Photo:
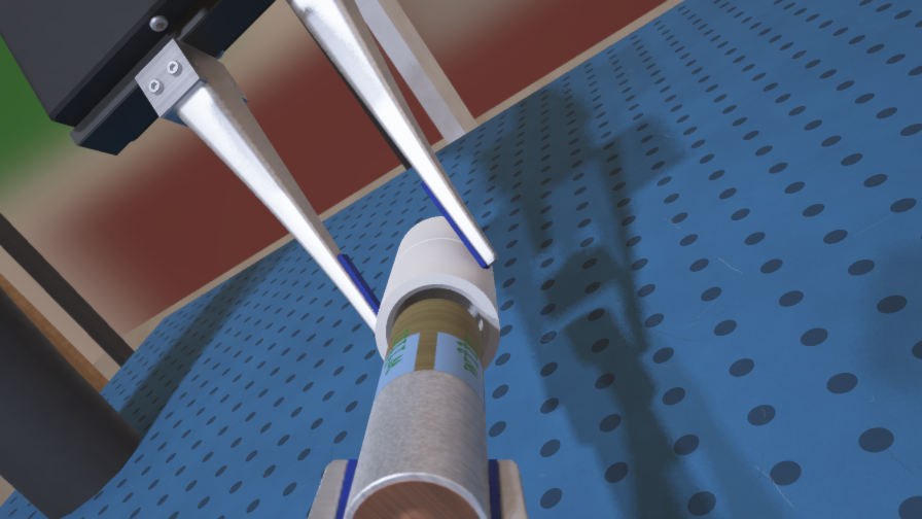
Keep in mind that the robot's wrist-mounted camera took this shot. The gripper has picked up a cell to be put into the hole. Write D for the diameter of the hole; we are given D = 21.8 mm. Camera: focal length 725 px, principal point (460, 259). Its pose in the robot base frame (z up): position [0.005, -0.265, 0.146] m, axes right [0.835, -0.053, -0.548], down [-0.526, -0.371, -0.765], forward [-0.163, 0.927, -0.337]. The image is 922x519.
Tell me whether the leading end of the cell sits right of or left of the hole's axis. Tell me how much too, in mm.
Left, 0.1 mm
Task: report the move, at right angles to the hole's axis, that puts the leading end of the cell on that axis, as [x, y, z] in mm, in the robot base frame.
[0.2, 0.0, 0.1]
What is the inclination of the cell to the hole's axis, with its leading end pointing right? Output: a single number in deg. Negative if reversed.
0
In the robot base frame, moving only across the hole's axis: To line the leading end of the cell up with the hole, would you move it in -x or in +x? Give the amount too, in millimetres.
+x, 0.2 mm
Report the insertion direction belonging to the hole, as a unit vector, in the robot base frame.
[0.00, 0.99, -0.10]
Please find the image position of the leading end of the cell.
(436, 340)
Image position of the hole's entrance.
(437, 333)
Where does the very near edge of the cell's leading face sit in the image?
(440, 298)
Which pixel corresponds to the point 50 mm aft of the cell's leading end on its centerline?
(424, 460)
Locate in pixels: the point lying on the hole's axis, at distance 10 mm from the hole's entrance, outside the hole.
(436, 350)
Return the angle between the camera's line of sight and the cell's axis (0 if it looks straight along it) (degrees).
23°
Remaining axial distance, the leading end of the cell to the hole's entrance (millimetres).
4.0 mm
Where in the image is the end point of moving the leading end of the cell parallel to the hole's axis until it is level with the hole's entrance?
(437, 334)
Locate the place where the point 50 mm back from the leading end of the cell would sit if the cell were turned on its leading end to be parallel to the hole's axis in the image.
(425, 460)
